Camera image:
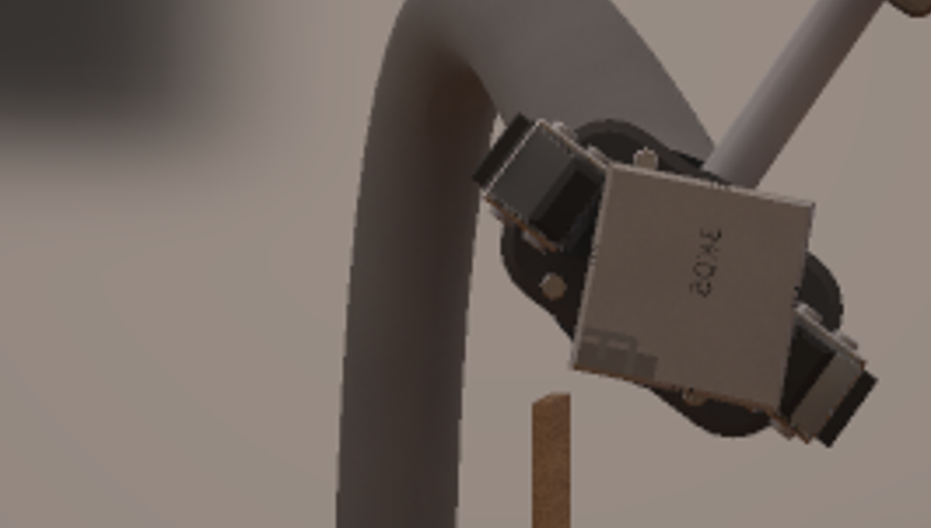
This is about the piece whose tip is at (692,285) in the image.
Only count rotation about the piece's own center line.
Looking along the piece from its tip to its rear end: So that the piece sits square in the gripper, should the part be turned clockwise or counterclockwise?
Clockwise
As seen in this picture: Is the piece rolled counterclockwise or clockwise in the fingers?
Counterclockwise
